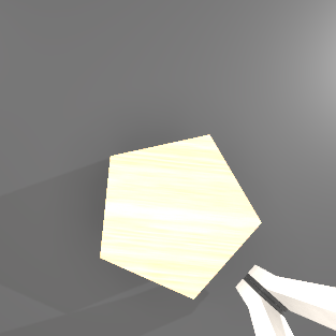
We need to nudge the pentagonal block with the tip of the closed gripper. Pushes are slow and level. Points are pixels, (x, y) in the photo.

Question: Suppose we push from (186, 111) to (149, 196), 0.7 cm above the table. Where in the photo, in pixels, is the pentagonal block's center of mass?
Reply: (168, 207)

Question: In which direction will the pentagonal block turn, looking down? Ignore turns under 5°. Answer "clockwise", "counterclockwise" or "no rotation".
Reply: counterclockwise
